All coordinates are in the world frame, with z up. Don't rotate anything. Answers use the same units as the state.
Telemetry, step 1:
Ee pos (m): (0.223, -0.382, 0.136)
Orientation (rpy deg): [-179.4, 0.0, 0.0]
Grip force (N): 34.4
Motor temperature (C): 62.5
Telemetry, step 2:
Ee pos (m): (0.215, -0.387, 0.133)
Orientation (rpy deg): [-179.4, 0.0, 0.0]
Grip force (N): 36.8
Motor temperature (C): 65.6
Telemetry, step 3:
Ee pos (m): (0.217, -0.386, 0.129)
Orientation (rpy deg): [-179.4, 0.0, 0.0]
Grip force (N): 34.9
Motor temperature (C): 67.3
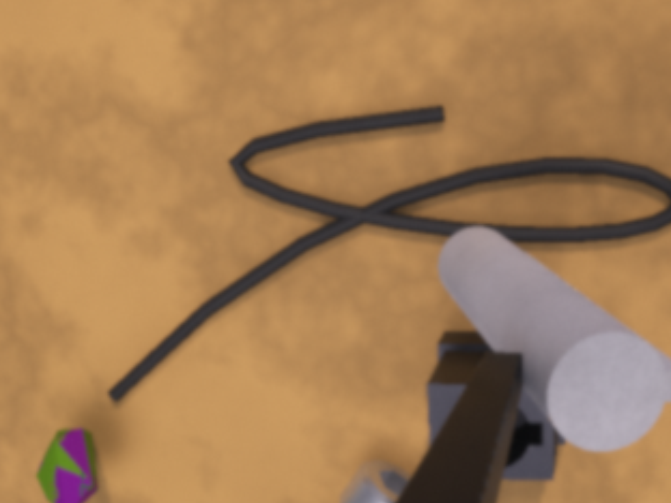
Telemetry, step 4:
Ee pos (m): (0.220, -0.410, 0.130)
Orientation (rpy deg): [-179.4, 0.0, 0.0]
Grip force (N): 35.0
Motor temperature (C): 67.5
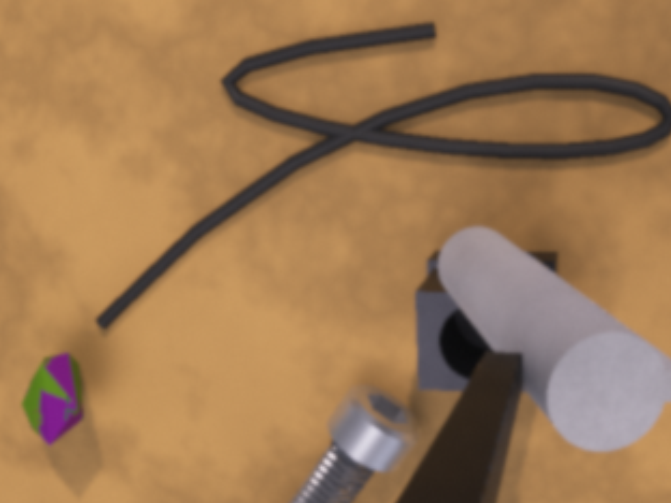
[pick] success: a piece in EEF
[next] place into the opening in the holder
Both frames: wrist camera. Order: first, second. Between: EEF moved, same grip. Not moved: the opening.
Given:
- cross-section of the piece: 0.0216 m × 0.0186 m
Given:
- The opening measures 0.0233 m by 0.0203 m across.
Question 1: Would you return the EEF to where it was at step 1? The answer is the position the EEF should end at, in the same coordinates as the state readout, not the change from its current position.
(0.223, -0.382, 0.136)

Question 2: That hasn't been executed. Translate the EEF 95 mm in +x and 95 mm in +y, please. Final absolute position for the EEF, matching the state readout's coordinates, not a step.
(0.315, -0.315, 0.130)

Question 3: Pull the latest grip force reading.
35.0 N
